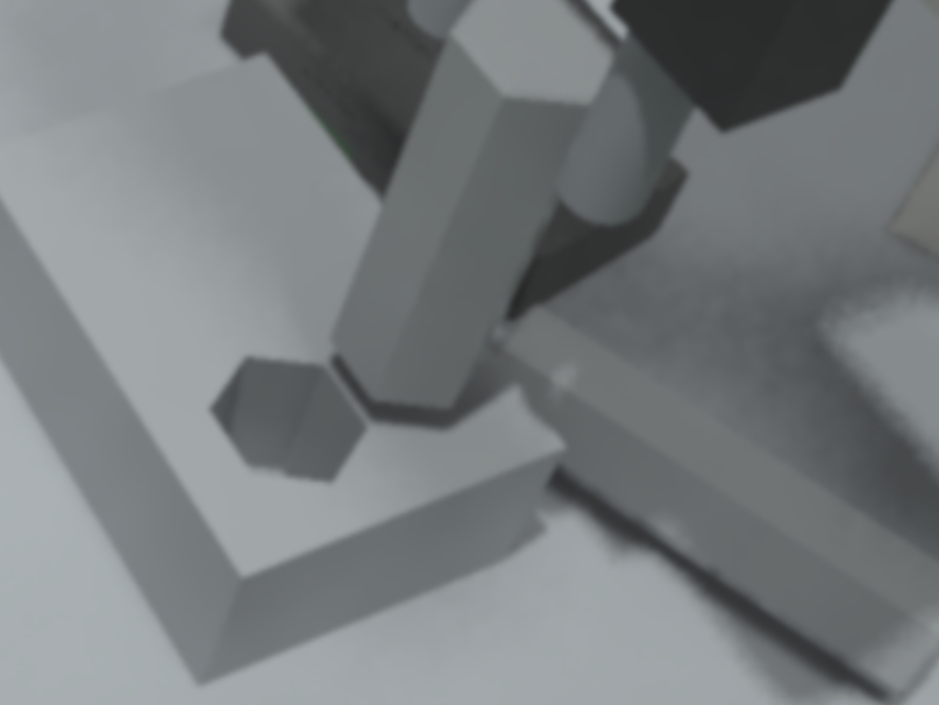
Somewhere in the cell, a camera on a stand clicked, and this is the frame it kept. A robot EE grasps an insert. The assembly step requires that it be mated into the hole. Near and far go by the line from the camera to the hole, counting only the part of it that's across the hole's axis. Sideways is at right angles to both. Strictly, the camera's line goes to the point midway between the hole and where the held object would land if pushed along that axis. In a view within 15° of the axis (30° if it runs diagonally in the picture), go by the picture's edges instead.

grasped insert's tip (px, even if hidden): (404, 350)
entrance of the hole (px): (288, 418)
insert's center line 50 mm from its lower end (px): (490, 156)
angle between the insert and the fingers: 0°
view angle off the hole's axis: 34°
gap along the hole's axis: 8.1 mm
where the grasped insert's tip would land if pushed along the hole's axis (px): (392, 378)
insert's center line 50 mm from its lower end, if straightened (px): (490, 156)

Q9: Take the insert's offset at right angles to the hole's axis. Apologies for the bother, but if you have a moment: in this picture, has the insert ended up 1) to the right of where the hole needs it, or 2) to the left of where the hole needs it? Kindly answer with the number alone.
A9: 1

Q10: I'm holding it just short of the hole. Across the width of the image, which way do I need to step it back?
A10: To the left.

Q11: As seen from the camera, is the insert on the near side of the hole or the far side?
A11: far

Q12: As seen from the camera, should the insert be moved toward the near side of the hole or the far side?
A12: near
